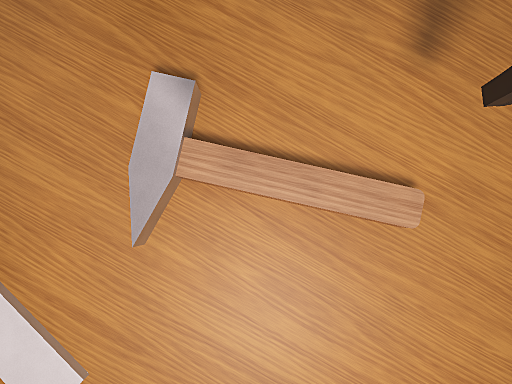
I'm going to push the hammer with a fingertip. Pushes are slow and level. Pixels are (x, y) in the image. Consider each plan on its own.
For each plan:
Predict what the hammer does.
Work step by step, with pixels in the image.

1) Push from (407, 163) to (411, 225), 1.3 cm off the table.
Center of mass: (174, 150)
Looking along the push, its line passes 17.0 cm left of the center of mass.
Pushing on the left turns it clockwise.
Answer: It slides, and turns clockwise by about 10° (seen from above).

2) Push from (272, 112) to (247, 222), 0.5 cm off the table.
Center of mass: (174, 150)
Looking along the push, its line passes 6.4 cm left of the center of mass.
Pushing on the left turns it clockwise.
Answer: It slides, and turns clockwise by about 40° (seen from above).
